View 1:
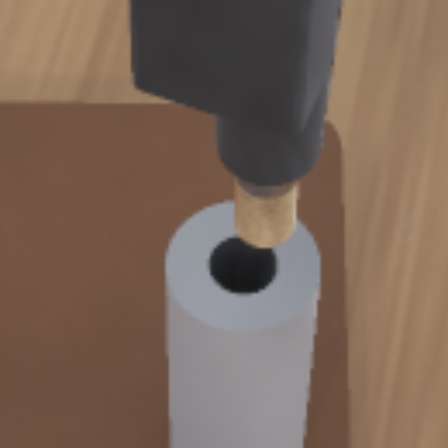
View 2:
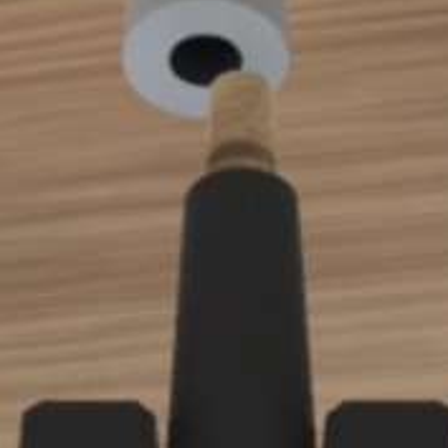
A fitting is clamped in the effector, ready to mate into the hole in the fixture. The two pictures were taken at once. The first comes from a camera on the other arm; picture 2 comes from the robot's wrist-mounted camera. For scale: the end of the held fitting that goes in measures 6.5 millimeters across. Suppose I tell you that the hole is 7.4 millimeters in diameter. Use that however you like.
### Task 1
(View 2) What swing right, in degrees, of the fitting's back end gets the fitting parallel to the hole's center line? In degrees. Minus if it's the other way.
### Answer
0.0

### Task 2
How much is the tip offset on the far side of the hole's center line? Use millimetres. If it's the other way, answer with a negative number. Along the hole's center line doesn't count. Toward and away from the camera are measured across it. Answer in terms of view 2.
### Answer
1

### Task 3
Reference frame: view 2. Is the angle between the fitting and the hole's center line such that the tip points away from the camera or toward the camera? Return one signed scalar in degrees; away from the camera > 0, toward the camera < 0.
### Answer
0.0

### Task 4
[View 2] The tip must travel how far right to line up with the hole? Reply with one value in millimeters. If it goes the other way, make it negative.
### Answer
-4
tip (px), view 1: [264, 223]
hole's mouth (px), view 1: [243, 264]
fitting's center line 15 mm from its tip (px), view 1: [268, 139]
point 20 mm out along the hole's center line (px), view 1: [247, 154]
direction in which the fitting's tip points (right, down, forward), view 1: [-0.02, 0.57, 0.82]
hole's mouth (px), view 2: [205, 60]
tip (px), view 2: [241, 92]
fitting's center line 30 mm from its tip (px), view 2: [241, 349]
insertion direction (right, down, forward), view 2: [0.00, -0.82, 0.57]
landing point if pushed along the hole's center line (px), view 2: [241, 67]
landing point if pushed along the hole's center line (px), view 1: [263, 241]
